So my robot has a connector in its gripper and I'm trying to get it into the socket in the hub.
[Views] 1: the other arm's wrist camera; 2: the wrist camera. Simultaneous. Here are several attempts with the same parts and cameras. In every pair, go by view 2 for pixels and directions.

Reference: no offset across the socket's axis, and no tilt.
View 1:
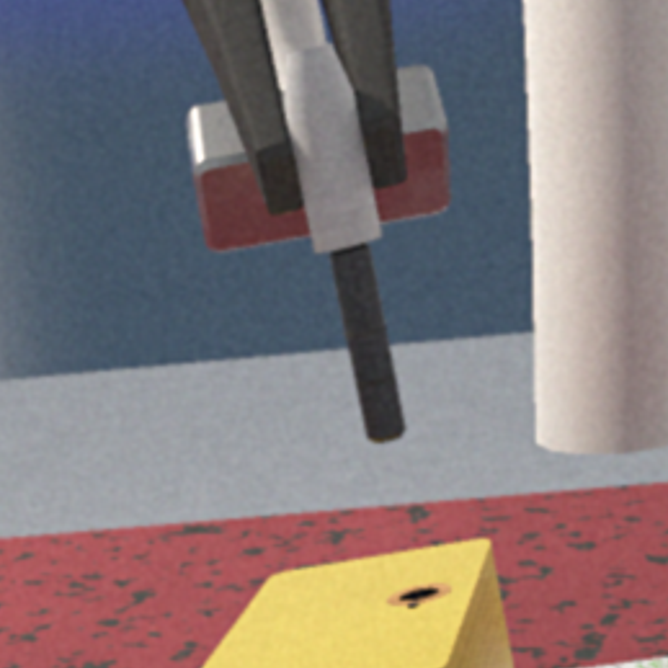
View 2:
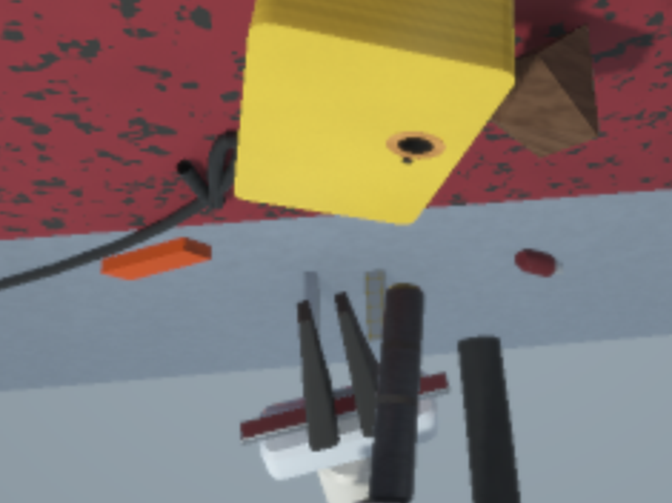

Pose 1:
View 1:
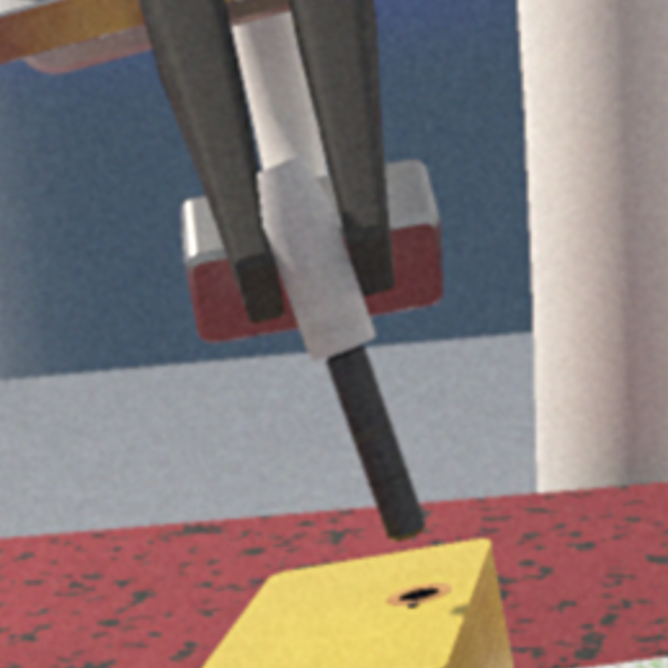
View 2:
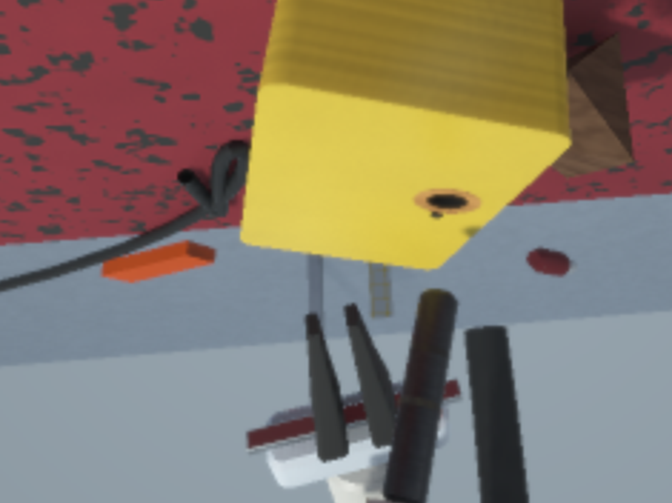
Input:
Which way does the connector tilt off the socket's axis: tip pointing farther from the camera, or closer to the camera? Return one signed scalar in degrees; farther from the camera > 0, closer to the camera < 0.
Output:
4

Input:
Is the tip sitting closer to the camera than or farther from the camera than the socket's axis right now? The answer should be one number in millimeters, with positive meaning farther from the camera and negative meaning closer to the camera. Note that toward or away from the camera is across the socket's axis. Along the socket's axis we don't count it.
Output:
9

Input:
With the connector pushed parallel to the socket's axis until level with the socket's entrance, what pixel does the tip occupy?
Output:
[443, 221]

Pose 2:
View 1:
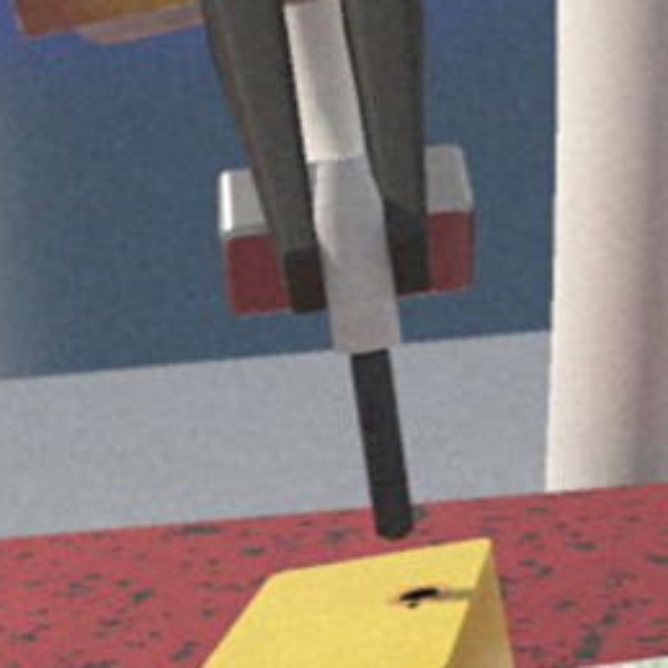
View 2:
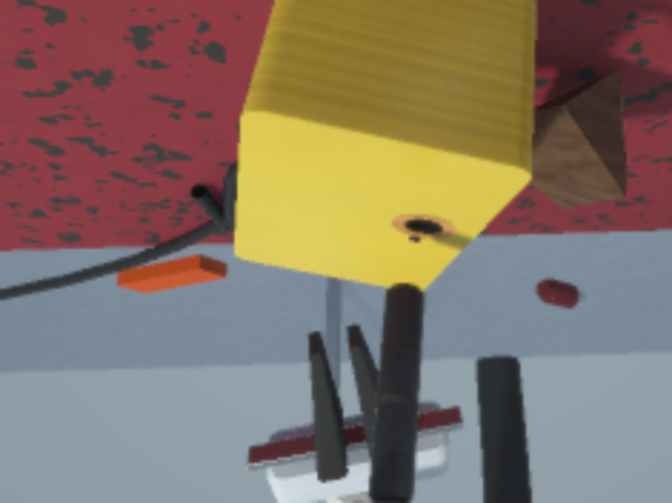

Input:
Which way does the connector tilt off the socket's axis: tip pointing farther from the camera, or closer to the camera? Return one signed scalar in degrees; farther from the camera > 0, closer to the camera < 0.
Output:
0

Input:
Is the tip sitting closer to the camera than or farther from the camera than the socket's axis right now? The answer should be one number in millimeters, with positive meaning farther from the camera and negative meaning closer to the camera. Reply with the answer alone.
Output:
1

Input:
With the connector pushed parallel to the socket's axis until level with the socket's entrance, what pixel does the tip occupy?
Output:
[413, 226]

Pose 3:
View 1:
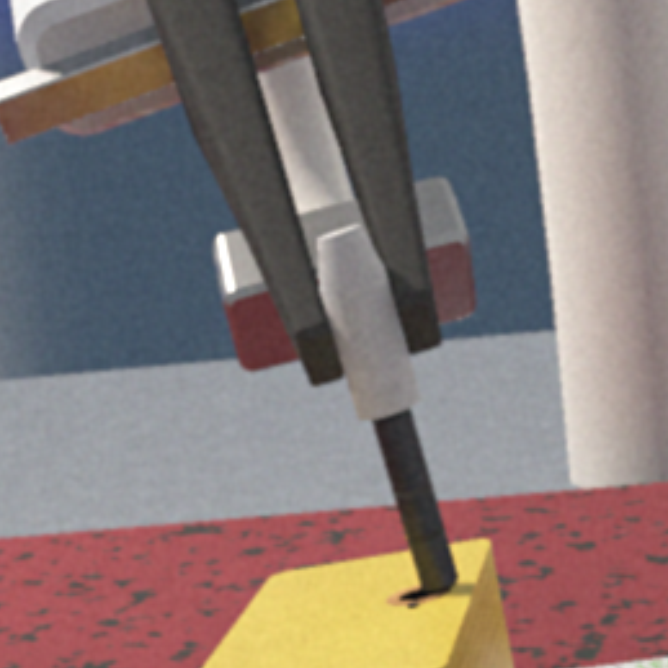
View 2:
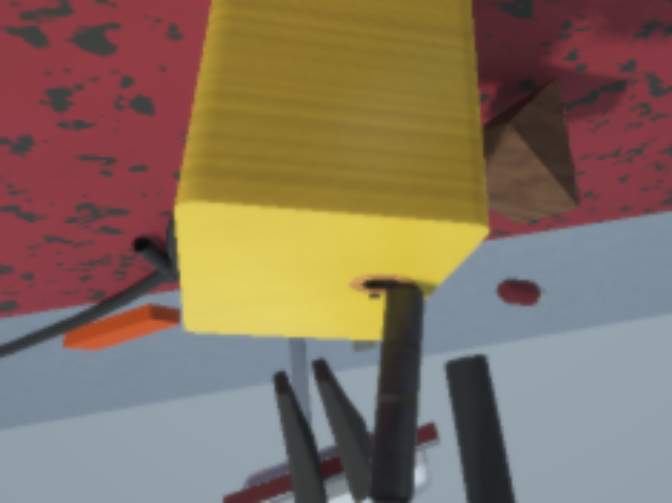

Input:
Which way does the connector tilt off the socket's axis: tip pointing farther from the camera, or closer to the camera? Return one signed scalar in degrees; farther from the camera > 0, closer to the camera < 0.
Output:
0

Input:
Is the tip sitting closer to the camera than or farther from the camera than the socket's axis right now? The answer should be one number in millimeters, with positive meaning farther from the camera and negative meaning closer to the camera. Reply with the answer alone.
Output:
0

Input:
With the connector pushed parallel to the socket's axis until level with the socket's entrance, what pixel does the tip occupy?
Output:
[405, 285]

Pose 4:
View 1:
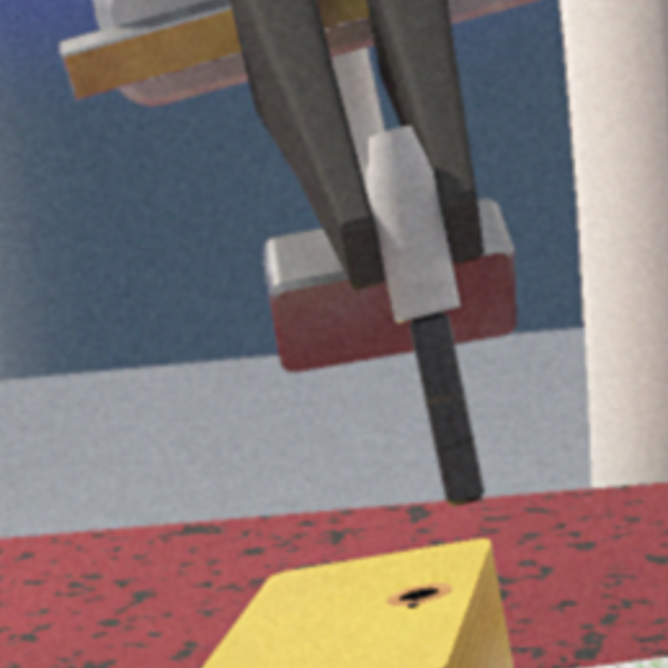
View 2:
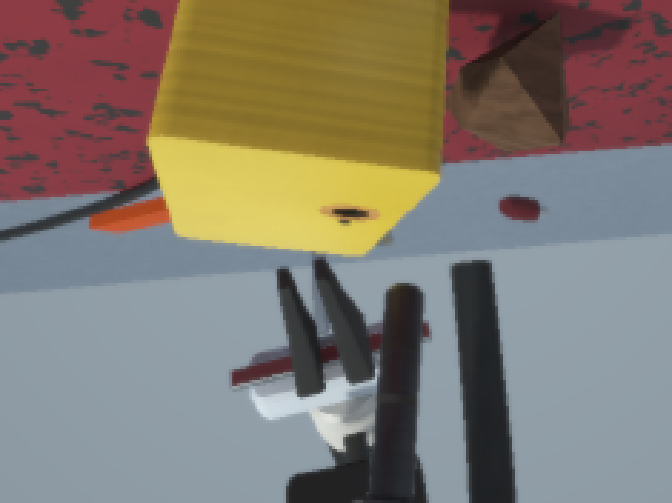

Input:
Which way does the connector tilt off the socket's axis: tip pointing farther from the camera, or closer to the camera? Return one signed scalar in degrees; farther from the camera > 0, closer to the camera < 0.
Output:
8

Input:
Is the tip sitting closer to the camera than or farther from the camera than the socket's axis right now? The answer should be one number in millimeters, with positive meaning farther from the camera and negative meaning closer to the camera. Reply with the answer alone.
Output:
-4

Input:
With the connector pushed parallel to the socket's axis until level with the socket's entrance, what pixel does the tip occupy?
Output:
[410, 212]

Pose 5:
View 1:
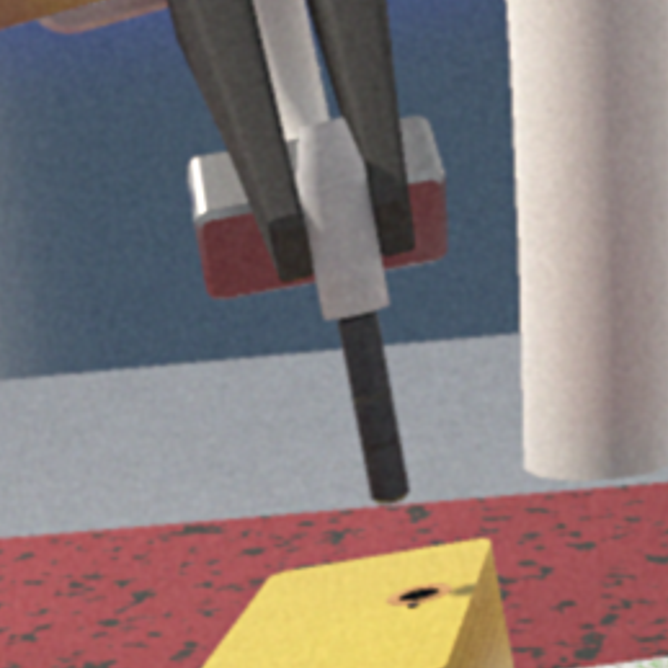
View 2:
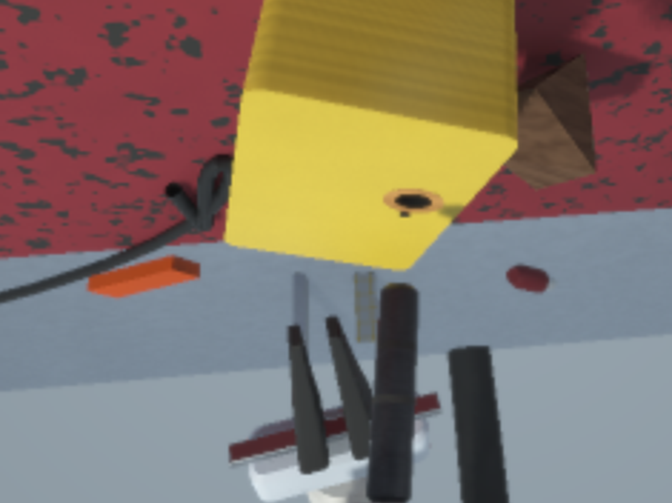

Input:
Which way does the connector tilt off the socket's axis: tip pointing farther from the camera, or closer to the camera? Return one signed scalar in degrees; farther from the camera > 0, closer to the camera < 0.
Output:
0

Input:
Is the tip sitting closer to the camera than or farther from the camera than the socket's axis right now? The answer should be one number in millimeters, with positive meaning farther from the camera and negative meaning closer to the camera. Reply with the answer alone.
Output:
-2

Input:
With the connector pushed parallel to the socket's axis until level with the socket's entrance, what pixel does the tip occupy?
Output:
[406, 196]
